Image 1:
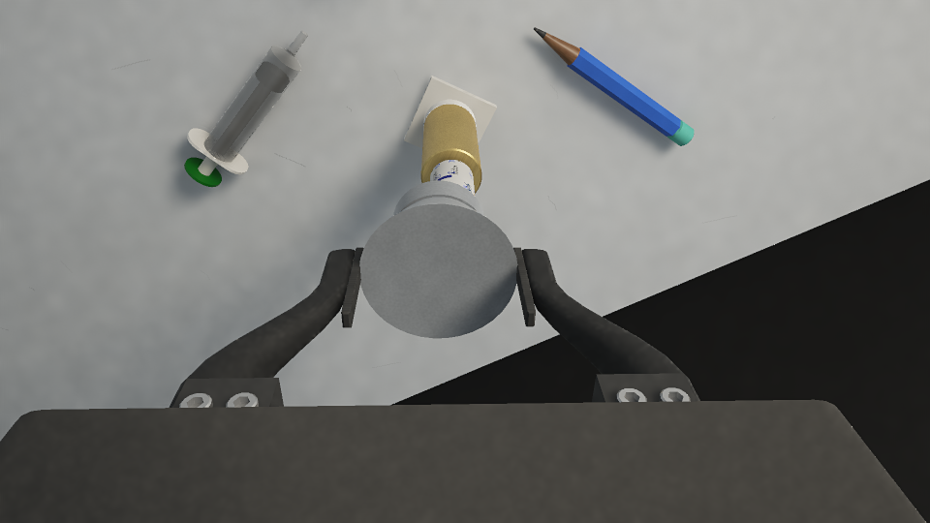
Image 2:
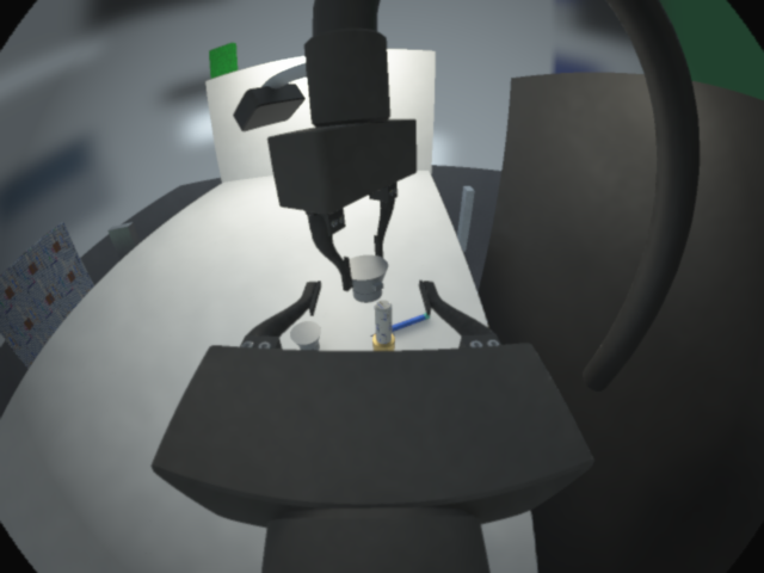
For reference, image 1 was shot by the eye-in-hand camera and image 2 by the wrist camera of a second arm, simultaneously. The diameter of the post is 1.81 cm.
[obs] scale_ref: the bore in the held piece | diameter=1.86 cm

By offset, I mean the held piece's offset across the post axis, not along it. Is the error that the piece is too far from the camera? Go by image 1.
No
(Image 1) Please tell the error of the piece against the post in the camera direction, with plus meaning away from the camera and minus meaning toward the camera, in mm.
-15.1 mm
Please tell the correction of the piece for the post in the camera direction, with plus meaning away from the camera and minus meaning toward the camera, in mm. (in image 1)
+15.1 mm
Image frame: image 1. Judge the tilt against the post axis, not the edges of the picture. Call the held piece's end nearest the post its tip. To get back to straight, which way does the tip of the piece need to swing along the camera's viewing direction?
Toward the camera
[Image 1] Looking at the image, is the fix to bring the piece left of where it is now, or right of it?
The fix is to bring it right.
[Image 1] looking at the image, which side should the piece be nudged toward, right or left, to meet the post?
right
